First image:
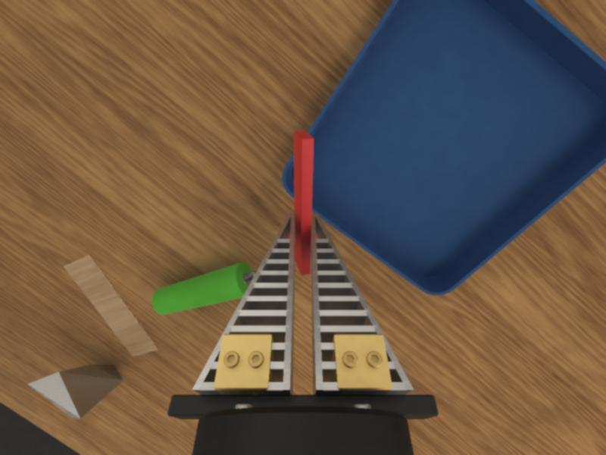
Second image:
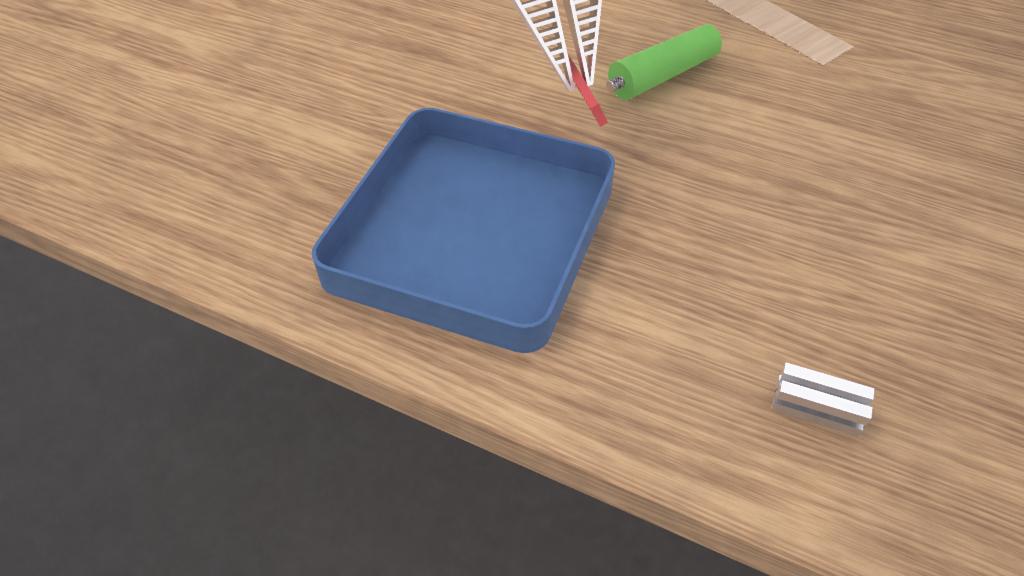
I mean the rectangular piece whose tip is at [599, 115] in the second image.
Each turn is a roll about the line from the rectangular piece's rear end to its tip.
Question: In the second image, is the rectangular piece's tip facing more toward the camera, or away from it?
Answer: Toward

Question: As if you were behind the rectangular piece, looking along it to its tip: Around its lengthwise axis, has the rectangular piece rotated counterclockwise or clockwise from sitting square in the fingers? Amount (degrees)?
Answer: 15.6° clockwise

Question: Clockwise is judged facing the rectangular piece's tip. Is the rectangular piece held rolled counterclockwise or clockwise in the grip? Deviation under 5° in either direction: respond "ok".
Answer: Counterclockwise
